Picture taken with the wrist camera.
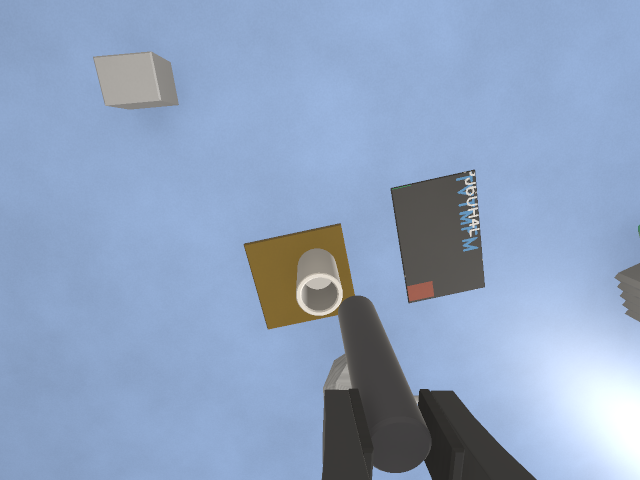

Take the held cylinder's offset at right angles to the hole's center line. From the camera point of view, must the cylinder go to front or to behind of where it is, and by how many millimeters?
To front, 4.6 mm
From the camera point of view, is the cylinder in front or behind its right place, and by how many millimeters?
Behind, 4.6 mm
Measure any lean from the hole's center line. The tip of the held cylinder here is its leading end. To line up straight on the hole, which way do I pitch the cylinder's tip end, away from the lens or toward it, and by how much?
Toward the lens, 2°
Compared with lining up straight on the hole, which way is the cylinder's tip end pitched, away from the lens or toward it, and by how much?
Away from the lens, 2°
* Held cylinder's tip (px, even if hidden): x=356, y=311
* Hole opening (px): x=319, y=295
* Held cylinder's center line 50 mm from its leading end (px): x=384, y=401
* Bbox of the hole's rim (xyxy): [301, 278, 337, 311]
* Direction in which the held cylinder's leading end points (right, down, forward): [-0.04, -0.25, 0.97]
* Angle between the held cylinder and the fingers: 5°
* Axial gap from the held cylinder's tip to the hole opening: 11.2 mm
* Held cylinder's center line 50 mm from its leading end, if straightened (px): x=384, y=407
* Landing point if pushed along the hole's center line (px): x=352, y=299
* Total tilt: 2°
